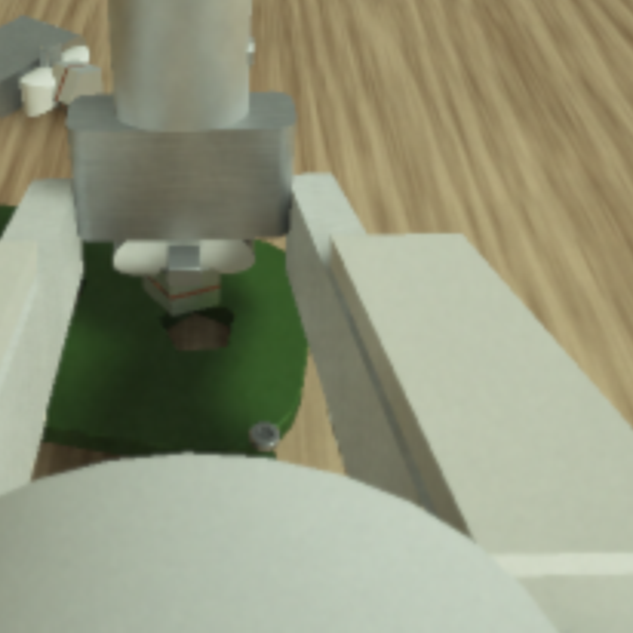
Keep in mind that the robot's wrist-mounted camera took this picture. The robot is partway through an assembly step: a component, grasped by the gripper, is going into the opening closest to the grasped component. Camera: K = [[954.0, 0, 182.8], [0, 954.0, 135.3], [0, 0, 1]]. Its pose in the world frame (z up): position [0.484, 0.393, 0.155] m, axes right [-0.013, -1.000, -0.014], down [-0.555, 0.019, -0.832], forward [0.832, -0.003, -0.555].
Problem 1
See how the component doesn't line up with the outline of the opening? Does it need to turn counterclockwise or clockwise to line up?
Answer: clockwise
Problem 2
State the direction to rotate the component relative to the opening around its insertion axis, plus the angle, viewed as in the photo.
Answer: clockwise, 13°
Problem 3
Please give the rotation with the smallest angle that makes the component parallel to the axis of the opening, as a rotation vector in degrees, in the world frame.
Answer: [0, 0, 0]
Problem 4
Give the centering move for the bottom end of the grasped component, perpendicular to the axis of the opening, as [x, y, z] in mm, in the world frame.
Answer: [3.7, -2.9, 0.0]
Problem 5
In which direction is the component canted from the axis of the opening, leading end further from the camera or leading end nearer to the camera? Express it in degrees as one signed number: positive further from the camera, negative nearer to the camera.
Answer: 0
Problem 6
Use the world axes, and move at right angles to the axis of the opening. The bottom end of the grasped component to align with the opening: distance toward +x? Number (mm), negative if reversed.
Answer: +3.7
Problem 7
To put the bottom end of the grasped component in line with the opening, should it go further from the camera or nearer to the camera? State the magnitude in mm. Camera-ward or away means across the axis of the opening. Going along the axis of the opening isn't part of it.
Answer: Further, 3.7 mm
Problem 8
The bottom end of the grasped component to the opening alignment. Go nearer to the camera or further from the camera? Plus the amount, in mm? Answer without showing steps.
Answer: Further, 3.7 mm
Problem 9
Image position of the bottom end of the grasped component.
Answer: (184, 289)
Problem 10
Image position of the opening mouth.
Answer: (198, 324)
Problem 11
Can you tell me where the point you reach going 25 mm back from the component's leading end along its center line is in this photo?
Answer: (182, 191)
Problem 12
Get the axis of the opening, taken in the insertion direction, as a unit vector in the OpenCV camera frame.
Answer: [0.01, 0.83, 0.55]
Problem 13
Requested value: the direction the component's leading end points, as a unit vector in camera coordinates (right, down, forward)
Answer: [0.01, 0.83, 0.55]
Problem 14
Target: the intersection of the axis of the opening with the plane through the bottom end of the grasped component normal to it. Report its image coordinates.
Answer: (198, 276)
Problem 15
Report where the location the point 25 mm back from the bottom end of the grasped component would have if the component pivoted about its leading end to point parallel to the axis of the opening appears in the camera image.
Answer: (182, 191)
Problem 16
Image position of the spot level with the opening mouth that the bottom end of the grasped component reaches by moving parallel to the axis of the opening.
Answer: (185, 337)
